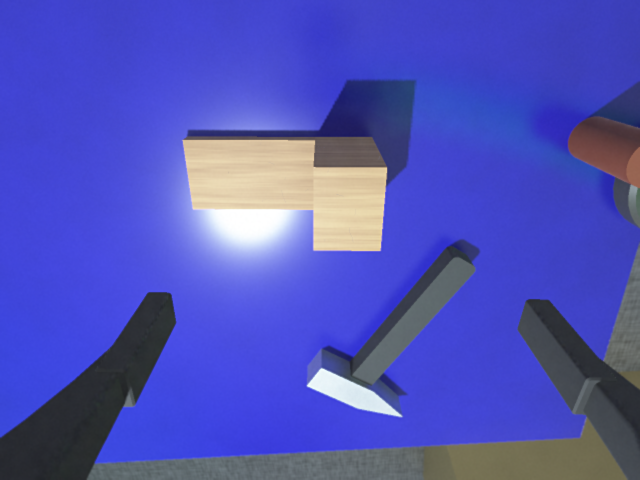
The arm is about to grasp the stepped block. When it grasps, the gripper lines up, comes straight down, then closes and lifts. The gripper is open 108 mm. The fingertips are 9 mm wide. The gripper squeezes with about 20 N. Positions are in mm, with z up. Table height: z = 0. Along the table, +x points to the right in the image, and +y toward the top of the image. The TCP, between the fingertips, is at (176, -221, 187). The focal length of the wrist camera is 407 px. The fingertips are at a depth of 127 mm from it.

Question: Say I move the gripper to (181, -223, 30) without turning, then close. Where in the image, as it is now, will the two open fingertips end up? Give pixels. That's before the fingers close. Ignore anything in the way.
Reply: (260, 167) and (424, 170)

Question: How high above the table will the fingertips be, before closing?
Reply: 30 mm

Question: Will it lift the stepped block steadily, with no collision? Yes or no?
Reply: Yes
